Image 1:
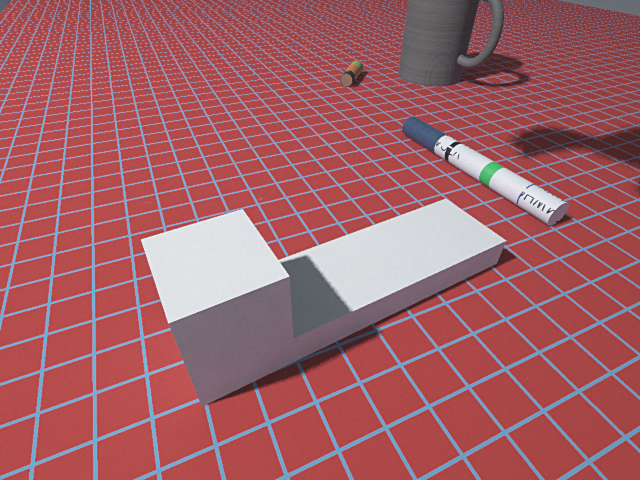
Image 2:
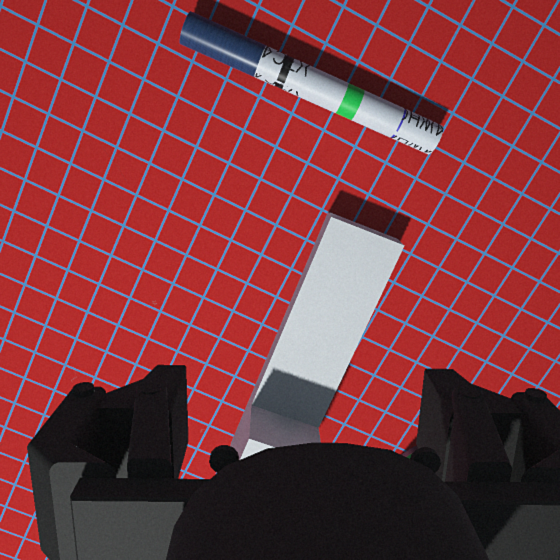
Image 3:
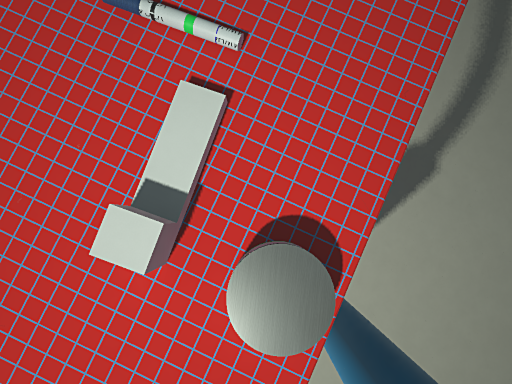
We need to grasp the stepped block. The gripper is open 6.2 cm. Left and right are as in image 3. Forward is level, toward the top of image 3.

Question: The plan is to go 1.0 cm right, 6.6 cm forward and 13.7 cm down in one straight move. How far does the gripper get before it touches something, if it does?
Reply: All the way
